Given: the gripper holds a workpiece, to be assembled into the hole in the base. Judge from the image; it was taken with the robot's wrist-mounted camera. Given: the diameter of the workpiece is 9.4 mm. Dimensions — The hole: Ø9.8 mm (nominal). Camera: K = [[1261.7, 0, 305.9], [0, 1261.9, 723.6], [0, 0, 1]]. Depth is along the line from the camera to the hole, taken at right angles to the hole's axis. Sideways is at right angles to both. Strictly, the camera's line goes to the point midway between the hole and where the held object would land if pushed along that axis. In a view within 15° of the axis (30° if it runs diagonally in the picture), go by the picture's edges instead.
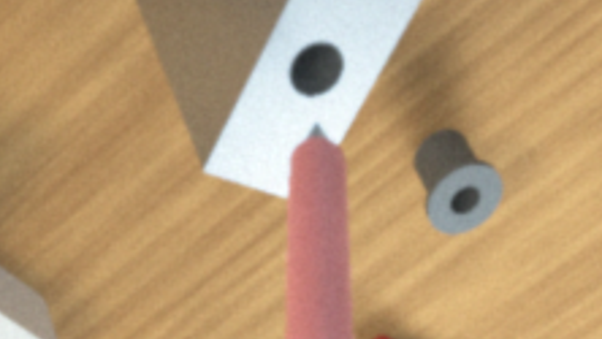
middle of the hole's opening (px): (316, 69)
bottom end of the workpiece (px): (316, 125)
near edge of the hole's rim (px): (305, 46)
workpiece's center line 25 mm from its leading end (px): (317, 203)
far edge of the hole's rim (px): (327, 92)
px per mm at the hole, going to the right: 6.1
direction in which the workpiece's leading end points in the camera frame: [0.00, -0.78, 0.62]

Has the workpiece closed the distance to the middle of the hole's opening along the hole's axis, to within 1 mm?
no
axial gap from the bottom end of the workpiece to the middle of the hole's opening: 8.2 mm
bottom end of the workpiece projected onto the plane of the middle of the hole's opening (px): (302, 95)
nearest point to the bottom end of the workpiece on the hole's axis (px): (331, 99)

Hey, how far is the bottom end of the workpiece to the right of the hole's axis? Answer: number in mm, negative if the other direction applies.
-3.9

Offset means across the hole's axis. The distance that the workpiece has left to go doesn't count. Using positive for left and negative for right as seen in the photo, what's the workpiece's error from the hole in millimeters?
+3.9 mm

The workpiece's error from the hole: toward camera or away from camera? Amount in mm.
Away from camera, 2.9 mm.

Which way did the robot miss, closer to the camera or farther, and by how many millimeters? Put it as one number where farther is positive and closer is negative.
+2.9 mm

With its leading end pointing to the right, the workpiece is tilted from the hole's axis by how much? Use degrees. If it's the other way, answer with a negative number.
11

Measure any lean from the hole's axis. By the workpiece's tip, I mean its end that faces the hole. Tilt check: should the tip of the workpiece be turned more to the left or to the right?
left

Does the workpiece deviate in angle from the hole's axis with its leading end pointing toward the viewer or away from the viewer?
away
